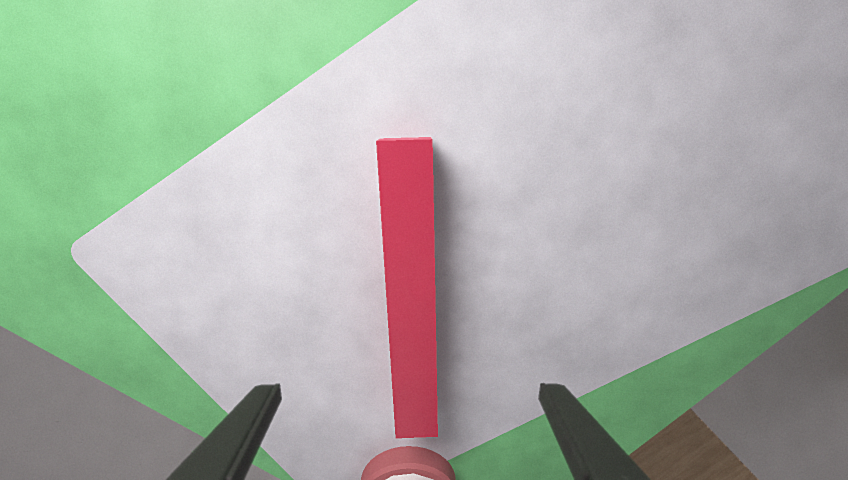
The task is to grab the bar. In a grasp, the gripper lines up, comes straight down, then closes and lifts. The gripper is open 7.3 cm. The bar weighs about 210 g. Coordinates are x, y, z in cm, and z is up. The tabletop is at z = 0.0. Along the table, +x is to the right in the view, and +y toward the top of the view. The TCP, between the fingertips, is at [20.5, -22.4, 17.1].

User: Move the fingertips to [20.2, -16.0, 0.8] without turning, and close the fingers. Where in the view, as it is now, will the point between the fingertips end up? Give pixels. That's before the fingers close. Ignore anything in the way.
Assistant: [408, 134]

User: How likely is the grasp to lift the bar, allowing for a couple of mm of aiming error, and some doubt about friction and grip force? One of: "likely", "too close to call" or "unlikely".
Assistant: unlikely
